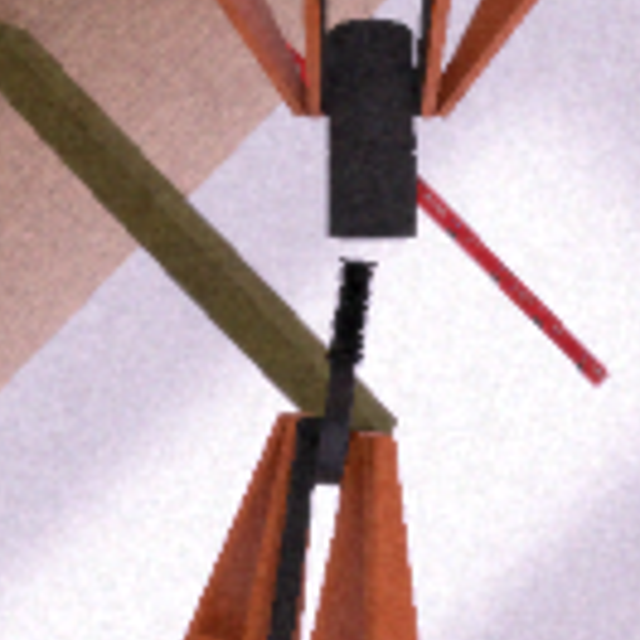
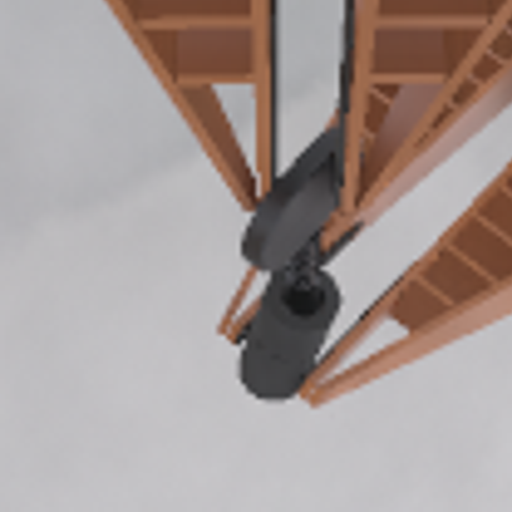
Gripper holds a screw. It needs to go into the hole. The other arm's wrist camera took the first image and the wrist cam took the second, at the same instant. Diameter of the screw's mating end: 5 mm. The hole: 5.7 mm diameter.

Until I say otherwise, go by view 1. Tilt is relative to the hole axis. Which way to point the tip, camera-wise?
Away from the camera.
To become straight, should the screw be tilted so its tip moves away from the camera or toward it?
It should be tilted so its tip moves away from the camera.
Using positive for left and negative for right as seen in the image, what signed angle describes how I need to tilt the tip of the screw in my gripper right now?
8°
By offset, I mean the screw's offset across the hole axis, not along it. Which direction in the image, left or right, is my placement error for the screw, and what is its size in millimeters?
Left, 1.6 mm
